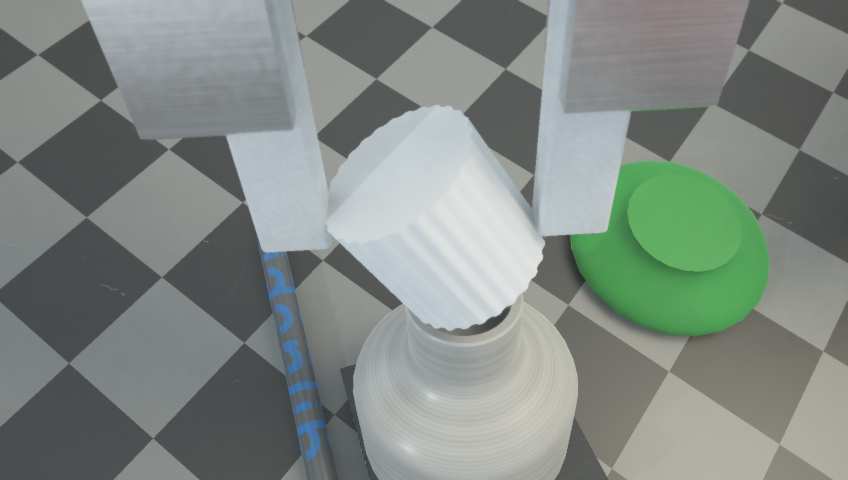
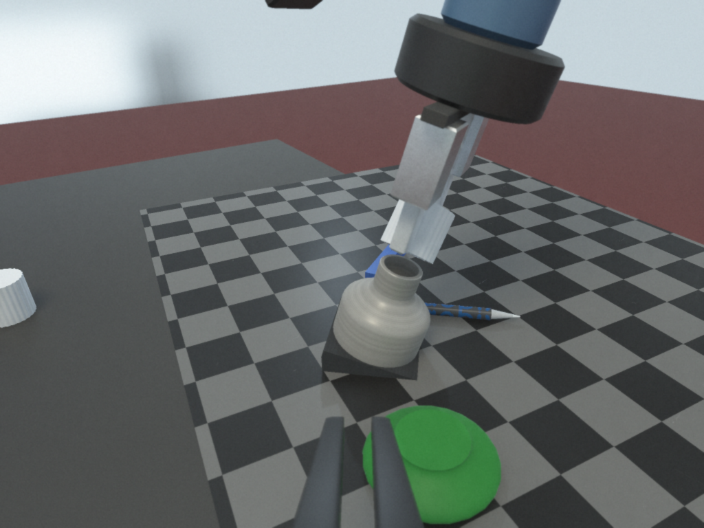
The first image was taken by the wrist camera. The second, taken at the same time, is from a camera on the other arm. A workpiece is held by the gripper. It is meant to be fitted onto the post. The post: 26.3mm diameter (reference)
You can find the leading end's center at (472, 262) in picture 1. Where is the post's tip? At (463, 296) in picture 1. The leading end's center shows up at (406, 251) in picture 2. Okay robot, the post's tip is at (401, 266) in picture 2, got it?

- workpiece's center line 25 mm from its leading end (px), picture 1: (408, 186)
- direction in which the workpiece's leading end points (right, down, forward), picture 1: [0.53, 0.58, 0.62]
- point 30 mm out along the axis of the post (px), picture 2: (418, 221)
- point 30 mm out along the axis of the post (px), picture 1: (462, 194)
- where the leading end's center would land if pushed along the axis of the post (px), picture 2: (400, 267)

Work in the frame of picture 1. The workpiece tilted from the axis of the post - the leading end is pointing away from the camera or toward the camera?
away

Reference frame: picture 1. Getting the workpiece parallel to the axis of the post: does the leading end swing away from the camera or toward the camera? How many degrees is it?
toward, 3°

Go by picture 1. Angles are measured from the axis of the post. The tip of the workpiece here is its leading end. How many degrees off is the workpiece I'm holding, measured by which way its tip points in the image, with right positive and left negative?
29°
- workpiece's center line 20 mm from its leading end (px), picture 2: (421, 220)

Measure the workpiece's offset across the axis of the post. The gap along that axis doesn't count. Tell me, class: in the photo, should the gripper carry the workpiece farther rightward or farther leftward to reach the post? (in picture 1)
It should carry it farther leftward.

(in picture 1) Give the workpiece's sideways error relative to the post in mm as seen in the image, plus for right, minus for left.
+2 mm
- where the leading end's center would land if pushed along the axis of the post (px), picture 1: (472, 295)

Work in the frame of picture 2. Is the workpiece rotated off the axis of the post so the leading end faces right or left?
left

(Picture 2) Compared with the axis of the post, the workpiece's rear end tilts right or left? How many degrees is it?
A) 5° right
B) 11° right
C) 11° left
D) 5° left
A

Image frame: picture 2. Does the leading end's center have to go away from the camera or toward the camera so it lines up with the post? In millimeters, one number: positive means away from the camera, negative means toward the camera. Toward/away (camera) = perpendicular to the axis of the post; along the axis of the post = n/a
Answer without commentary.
+2

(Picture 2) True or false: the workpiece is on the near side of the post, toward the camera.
True
